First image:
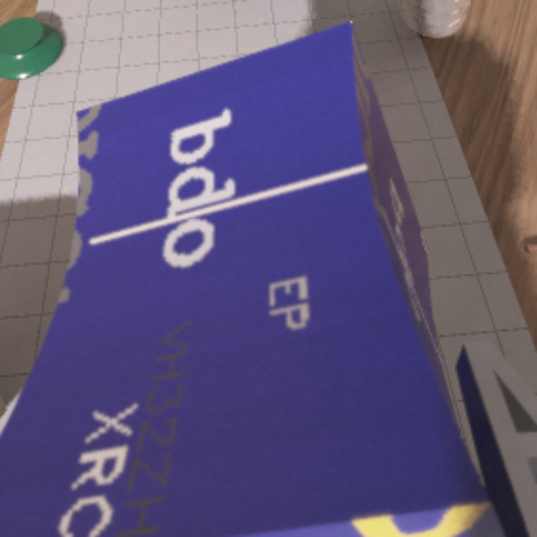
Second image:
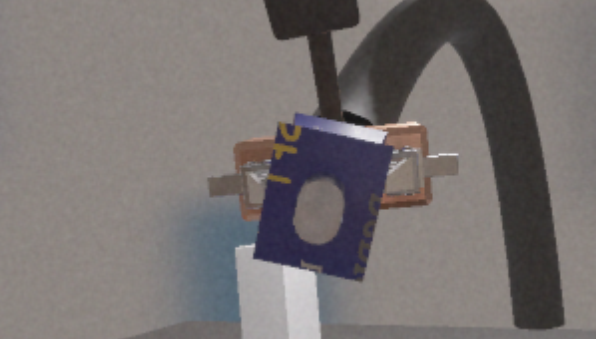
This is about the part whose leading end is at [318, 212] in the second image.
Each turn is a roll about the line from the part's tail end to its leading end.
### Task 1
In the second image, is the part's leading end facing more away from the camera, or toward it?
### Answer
toward
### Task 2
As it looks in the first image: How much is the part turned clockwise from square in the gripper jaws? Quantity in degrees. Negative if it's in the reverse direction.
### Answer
-18
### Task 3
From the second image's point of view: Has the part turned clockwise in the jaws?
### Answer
yes
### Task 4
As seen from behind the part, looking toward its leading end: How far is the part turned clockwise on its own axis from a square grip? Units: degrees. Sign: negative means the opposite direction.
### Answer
-18
